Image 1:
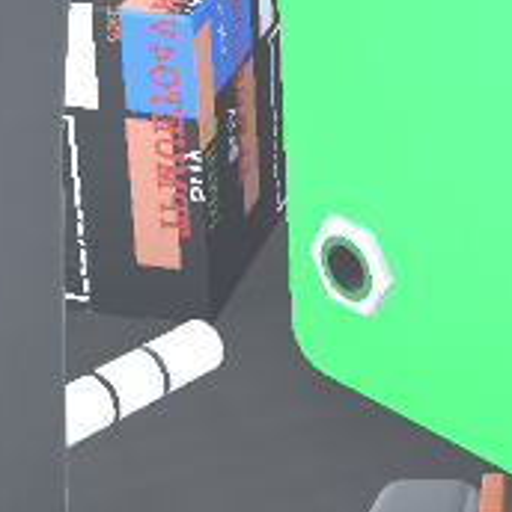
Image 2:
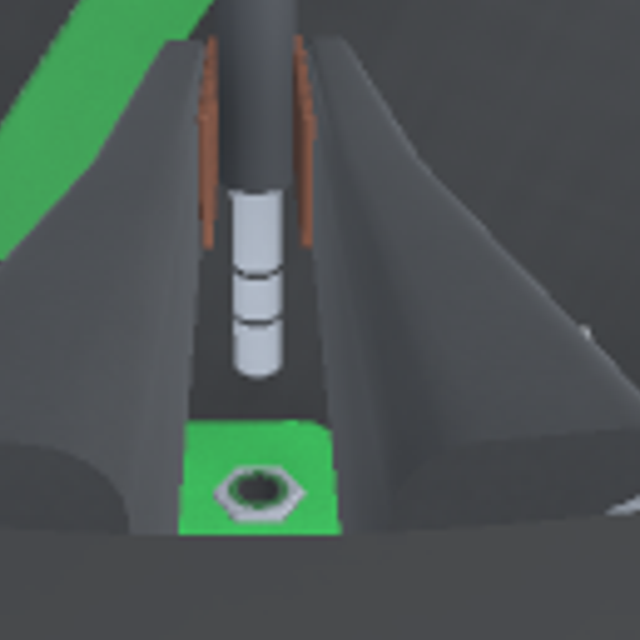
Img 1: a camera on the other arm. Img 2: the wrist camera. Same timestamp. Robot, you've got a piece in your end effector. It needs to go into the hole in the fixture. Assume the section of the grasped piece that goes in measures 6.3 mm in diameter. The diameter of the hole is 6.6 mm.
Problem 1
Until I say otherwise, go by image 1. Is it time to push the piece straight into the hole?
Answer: Yes. It's lined up and straight, so guide it straight in.
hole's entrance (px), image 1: (346, 268)
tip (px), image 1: (210, 340)
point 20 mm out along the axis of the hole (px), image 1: (227, 330)
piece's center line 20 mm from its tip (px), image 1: (79, 409)
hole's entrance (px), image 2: (258, 489)
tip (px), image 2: (257, 368)
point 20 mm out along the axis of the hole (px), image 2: (257, 384)
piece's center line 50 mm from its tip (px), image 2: (254, 31)
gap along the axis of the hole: 0.0229 m
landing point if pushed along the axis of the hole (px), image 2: (258, 489)
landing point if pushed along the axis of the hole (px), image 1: (346, 268)
